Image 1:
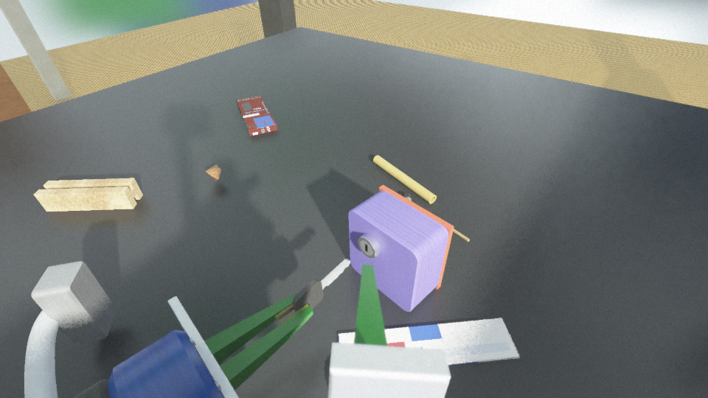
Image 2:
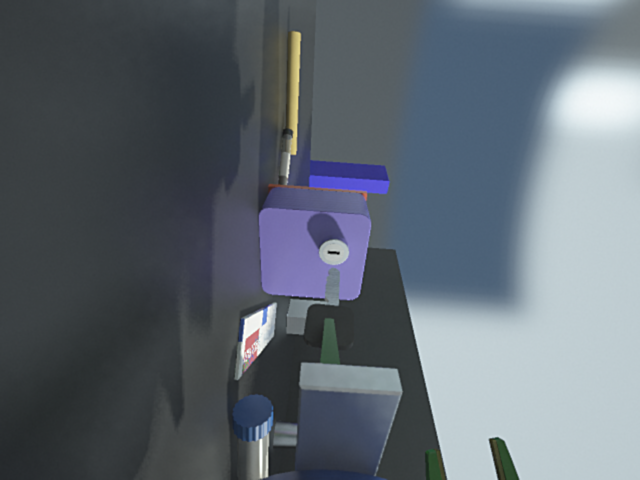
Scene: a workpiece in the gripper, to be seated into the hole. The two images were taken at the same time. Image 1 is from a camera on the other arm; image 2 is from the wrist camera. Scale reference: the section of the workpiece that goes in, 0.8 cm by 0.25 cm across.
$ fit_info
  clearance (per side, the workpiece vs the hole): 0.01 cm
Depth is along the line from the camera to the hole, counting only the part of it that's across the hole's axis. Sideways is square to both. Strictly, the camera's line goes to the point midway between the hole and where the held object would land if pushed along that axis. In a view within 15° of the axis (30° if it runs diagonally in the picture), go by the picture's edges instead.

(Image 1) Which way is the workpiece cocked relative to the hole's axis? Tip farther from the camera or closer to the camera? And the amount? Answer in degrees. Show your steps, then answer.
If it were straight, the workpiece would be seen about 65° from end-on
It's seen about 64° from end-on
Its back end leans 65 - 64 = 1° closer to the camera, so its tip points farther from the camera
Answer: farther, 1°
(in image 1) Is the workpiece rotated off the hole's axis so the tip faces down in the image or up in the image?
up
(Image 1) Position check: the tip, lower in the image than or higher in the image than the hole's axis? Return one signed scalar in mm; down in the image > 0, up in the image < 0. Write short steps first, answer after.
Tip at (349, 260), hole at (366, 248)
Gap along the axis ≈ 18.8 mm
Pushed straight in, it lands at (366, 248)
Its miss has a component of 0.0 px down in the image
Scale that way ≈ 1.27 px/mm
Offset = 0.0 / 1.27 = 0.0 mm
Answer: 0.0
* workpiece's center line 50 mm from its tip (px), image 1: (300, 305)
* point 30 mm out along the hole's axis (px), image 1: (338, 268)
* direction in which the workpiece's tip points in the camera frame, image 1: [0.66, -0.52, 0.54]
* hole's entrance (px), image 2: (333, 252)
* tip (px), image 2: (333, 269)
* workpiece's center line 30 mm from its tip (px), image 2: (330, 306)
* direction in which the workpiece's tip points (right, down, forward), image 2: [0.09, -0.58, 0.81]
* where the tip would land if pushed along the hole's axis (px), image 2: (333, 252)
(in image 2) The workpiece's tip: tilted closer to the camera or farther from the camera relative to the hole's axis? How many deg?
closer, 5°
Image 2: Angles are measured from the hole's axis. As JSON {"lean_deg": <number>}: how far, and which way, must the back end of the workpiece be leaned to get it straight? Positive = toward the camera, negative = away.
{"lean_deg": 5}
